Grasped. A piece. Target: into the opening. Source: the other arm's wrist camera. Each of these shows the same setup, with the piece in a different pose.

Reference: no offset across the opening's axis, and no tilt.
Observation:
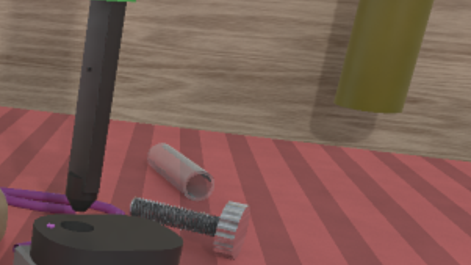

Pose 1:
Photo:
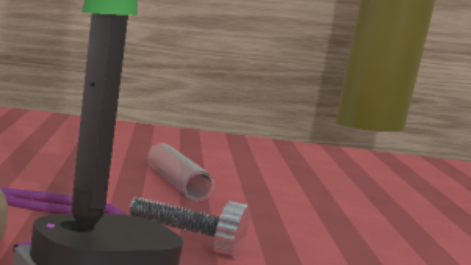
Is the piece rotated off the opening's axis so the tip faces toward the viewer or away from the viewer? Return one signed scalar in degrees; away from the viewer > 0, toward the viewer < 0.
-2

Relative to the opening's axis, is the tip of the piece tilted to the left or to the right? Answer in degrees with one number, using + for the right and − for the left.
2

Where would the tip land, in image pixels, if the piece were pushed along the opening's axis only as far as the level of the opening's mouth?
[85, 231]

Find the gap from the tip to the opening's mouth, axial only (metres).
0.0013 m

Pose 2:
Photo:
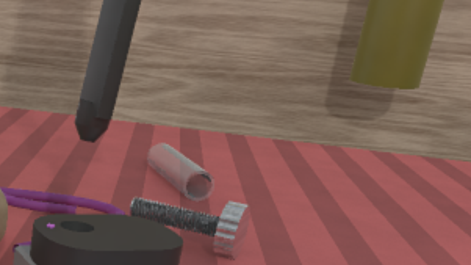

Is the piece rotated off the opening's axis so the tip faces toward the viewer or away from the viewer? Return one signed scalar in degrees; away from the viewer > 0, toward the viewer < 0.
-6

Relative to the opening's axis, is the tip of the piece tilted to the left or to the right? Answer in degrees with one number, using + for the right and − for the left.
-6

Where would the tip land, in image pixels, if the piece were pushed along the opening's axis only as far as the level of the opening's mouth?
[74, 231]

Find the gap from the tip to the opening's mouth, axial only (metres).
0.0231 m

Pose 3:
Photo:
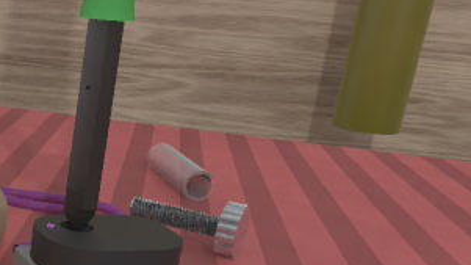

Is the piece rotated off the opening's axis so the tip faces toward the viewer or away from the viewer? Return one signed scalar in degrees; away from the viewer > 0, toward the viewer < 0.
0

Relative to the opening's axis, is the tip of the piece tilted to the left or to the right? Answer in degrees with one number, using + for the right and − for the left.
0

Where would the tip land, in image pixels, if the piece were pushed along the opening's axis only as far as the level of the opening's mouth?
[77, 226]

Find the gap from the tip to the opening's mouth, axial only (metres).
0.0002 m

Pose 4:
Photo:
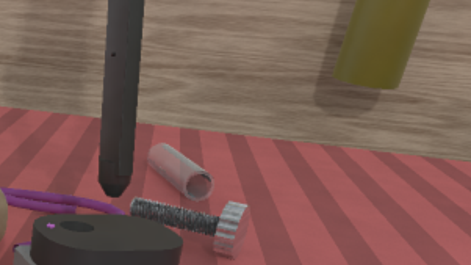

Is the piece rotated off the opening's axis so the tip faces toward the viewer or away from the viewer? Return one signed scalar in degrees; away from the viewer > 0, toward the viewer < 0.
-5

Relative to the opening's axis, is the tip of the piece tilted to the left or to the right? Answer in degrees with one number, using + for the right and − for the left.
5

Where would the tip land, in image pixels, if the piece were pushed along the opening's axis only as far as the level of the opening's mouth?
[108, 226]

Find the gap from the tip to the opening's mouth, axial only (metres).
0.0081 m

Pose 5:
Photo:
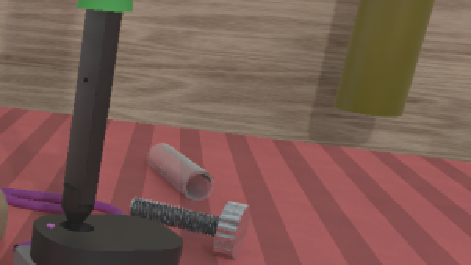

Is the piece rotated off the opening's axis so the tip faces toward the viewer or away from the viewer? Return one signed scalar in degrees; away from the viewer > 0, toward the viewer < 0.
0

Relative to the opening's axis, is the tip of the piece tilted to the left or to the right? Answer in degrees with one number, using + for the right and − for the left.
0

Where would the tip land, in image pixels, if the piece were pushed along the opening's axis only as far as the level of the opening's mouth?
[74, 230]

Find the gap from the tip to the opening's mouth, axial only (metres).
0.0022 m

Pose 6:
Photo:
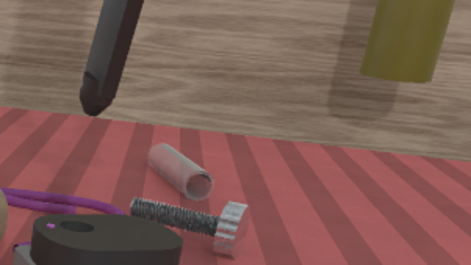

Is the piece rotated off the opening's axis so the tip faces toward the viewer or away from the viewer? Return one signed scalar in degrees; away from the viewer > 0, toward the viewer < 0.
10

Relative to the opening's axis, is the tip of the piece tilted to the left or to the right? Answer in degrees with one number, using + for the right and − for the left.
-8

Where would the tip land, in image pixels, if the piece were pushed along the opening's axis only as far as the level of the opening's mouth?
[75, 228]

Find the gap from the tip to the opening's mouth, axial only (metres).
0.0293 m

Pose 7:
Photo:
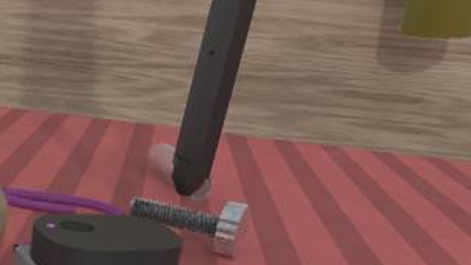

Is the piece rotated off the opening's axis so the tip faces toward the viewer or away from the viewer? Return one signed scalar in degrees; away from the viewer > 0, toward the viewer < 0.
2

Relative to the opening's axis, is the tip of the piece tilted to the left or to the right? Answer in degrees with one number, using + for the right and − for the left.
-3

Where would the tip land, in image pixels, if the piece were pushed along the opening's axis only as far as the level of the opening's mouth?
[176, 232]

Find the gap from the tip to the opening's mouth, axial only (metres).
0.0103 m
